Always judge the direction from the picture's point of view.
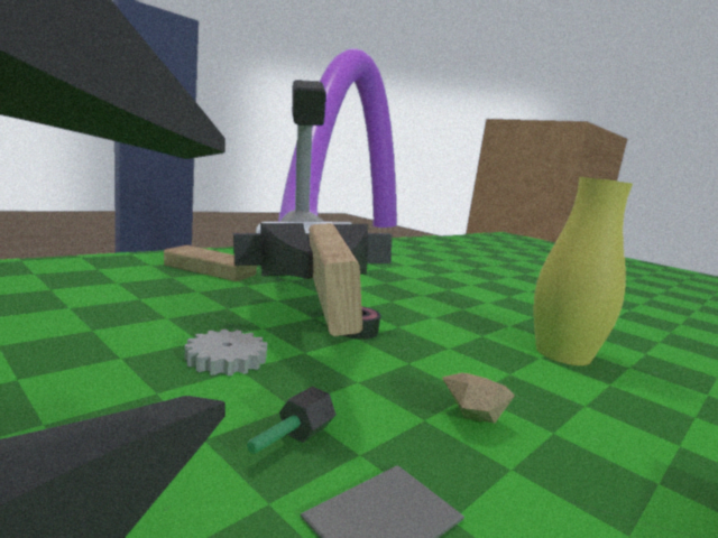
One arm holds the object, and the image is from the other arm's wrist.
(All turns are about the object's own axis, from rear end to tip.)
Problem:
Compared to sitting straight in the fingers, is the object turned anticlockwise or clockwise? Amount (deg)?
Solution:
anticlockwise, 5.6°
